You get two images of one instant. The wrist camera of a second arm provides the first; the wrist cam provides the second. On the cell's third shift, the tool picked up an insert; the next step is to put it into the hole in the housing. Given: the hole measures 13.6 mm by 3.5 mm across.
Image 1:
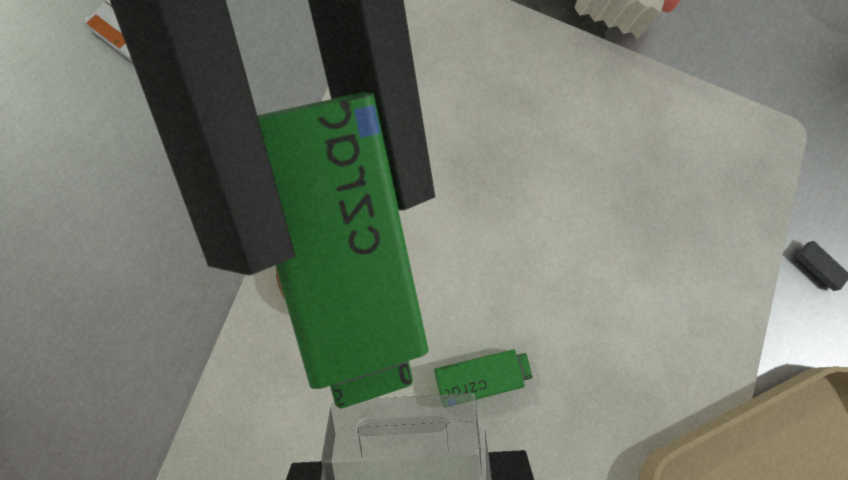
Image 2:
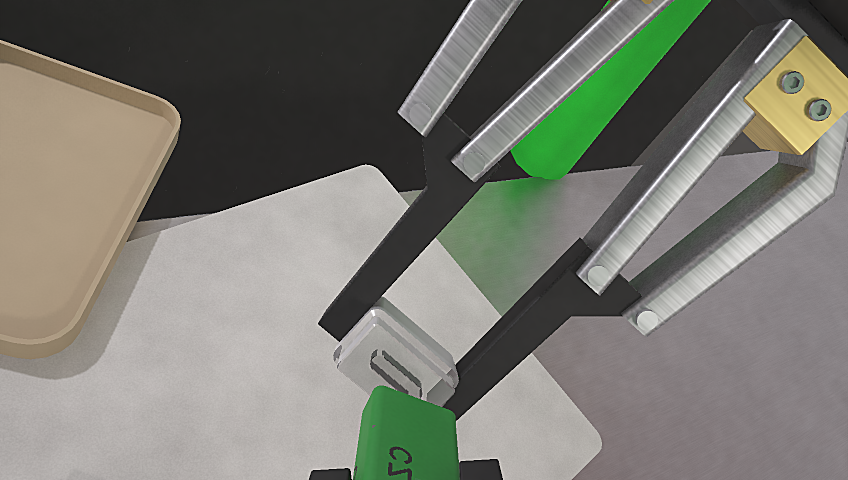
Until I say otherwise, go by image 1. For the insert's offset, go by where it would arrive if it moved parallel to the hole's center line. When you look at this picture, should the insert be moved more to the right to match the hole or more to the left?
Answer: right

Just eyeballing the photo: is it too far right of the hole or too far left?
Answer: It's too far left.

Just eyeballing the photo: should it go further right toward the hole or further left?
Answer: It should go further right.

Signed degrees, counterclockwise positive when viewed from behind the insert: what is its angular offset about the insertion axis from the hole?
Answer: +18

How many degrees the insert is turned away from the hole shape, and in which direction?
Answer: 18° counterclockwise

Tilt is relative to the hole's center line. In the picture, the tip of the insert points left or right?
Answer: right

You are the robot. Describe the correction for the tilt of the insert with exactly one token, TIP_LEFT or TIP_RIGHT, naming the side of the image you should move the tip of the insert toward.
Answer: TIP_LEFT

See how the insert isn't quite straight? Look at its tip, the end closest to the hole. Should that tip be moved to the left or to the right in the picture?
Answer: Left

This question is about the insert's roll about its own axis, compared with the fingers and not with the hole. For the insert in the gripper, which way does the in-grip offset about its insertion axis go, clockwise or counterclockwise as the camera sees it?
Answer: clockwise

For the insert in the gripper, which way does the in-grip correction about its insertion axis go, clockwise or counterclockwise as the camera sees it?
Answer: counterclockwise

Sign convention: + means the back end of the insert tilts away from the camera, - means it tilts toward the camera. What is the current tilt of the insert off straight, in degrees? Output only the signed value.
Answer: +13

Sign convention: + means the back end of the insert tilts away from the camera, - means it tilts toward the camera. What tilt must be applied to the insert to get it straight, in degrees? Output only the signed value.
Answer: -13
